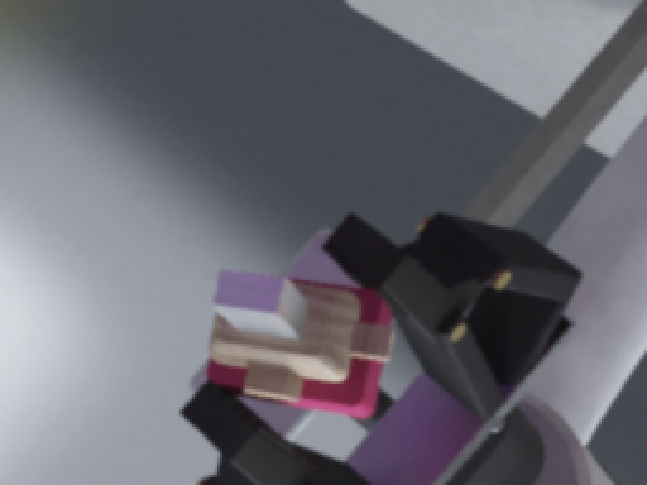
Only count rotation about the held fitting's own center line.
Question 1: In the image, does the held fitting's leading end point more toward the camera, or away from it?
toward
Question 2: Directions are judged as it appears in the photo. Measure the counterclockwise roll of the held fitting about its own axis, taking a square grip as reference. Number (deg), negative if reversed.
31
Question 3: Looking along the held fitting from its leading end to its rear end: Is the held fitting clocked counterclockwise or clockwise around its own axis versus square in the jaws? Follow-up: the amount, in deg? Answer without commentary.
counterclockwise, 31°
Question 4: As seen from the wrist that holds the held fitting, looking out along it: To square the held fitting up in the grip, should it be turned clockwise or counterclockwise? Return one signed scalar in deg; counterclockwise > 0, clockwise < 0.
31
